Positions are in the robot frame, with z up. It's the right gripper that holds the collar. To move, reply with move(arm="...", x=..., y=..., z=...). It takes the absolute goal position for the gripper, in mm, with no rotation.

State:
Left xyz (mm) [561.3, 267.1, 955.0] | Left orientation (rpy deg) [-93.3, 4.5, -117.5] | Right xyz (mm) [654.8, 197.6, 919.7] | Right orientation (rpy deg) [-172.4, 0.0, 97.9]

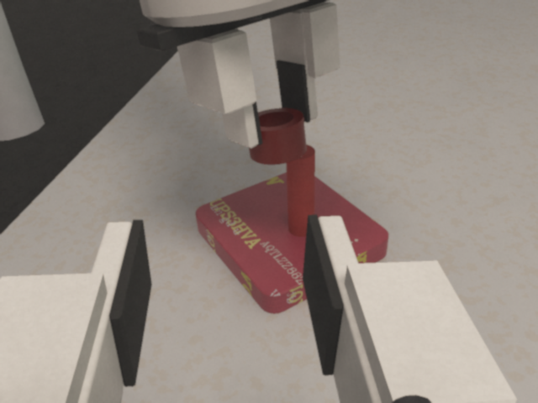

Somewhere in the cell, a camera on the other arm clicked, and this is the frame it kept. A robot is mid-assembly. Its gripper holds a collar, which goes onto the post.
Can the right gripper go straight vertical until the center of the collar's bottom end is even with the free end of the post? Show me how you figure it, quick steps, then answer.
Now at [654.8, 197.6, 919.7]
Move by [0.0, 0.0, -7.4]
x: 654.8 + 0.0 = 654.8
y: 197.6 + 0.0 = 197.6
z: 919.7 - 7.4 = 912.3
So: move(arm="right", x=654.8, y=197.6, z=912.3)
